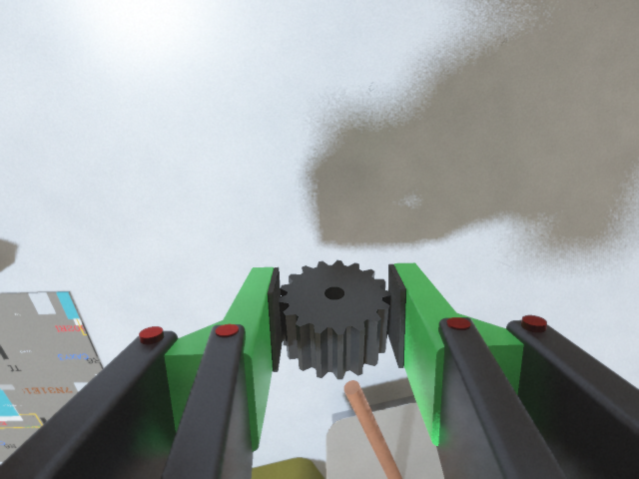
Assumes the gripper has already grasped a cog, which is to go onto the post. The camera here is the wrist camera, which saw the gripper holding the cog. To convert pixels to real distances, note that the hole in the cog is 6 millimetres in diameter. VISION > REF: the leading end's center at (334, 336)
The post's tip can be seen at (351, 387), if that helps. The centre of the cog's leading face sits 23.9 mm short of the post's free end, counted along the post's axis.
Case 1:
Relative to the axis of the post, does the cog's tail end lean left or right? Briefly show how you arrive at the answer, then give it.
Leading end at (334, 336)
10 mm back along its center line: (334, 313)
If it were straight, that would be at (324, 314)
The difference has a component of 9.6 px right
At about 3.28 px/mm, that's 9.6 / 3.28 = 2.9 mm
Its tail end leans asin(2.9 / 10) = 17° that way, so its leading end points left
Answer: Right
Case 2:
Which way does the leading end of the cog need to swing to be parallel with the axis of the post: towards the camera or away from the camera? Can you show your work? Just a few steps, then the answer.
Leading end at (334, 336)
10 mm back along its center line: (334, 313)
If it were straight, that would be at (324, 314)
The difference has a component of 2.0 px towards the camera
At about 2.19 px/mm, that's 2.0 / 2.19 = 0.9 mm
Its tail end leans asin(0.9 / 10) = 5° that way, so its leading end points away from the camera
Answer: Towards
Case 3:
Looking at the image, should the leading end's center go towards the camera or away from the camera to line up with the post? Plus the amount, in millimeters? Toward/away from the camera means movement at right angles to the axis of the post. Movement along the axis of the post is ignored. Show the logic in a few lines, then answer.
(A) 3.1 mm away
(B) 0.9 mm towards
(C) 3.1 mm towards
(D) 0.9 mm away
Leading end at (334, 336), post at (351, 387)
Gap along the axis ≈ 23.9 mm
Pushed straight on, it lands at (356, 382)
Its miss has a component of 2.2 px away from the camera
Scale that way ≈ 2.37 px/mm
Offset = 2.2 / 2.37 = 0.9 mm
Answer: B
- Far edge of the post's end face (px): (348, 381)
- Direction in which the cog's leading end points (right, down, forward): [0.03, 0.84, 0.54]
